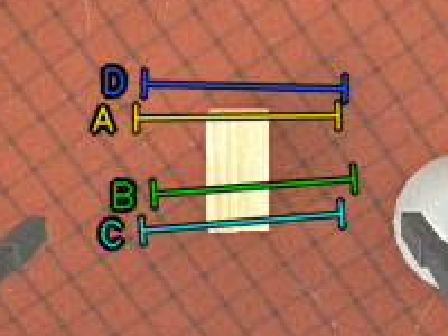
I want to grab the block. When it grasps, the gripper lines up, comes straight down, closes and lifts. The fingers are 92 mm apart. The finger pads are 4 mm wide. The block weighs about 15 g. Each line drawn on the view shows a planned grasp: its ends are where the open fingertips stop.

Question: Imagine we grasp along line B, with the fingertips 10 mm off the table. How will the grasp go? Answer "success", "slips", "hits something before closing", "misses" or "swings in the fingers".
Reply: success
